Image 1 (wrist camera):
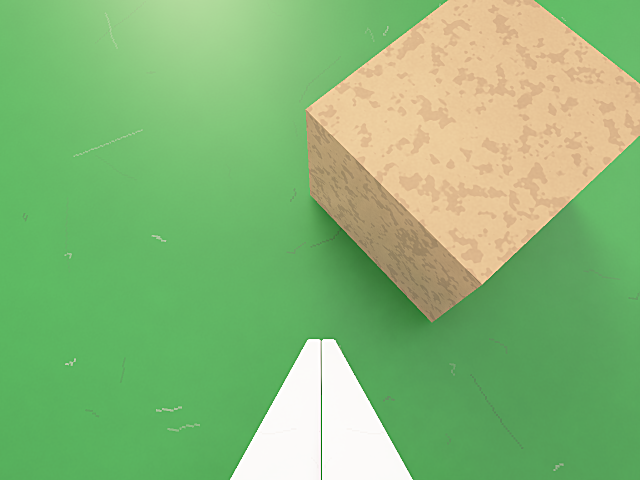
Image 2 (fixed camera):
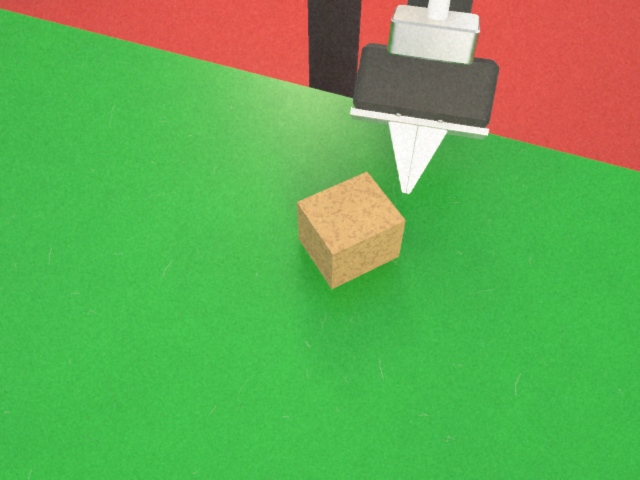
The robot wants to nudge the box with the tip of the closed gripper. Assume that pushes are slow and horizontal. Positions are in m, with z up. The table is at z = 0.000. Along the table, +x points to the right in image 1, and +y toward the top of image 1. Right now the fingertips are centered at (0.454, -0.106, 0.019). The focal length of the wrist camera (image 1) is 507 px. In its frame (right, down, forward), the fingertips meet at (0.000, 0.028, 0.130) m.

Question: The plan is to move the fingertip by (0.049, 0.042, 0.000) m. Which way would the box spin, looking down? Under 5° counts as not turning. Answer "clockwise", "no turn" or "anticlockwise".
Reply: anticlockwise

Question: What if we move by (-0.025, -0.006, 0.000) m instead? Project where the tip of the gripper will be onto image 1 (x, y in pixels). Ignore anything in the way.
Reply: (221, 376)

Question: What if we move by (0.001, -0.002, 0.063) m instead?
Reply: (328, 314)
